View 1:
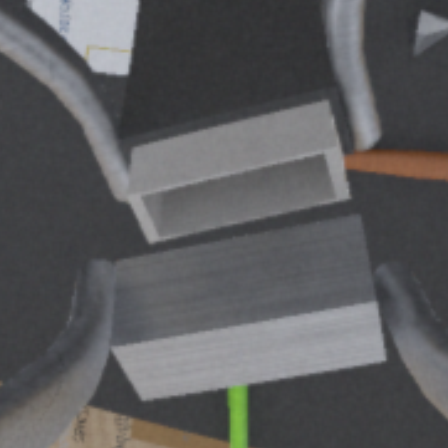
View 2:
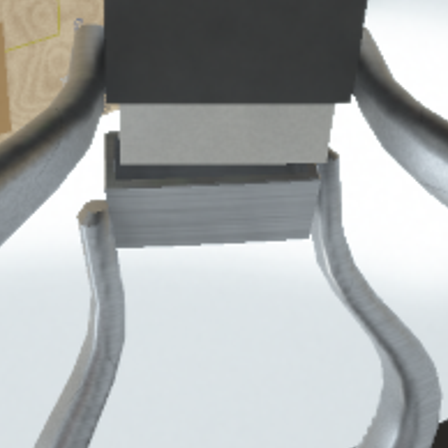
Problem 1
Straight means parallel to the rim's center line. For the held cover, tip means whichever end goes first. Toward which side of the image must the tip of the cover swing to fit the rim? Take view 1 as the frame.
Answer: Right
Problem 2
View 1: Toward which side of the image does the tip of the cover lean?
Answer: Left
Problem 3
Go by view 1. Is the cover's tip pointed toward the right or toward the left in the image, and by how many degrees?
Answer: Toward the left, 1.9°
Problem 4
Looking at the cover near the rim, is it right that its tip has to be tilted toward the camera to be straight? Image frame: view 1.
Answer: No
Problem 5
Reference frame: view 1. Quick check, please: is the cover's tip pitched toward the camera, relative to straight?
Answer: Yes
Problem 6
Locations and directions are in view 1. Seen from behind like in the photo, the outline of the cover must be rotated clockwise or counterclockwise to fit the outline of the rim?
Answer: counterclockwise
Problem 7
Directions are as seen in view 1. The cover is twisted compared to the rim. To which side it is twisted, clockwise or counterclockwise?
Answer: Clockwise
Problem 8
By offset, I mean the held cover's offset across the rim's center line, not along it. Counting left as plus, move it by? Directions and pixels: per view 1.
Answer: 0.8 mm
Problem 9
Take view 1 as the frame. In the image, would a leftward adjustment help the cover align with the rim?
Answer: Yes
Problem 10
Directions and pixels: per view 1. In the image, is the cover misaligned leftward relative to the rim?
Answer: No
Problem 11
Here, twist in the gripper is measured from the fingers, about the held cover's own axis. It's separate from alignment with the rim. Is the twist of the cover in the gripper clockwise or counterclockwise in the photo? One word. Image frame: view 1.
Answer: counterclockwise
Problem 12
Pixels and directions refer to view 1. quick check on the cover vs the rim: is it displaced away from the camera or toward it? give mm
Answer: away from the camera, 7.4 mm
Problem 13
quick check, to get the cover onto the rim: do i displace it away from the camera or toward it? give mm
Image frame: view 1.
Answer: toward the camera, 7.4 mm
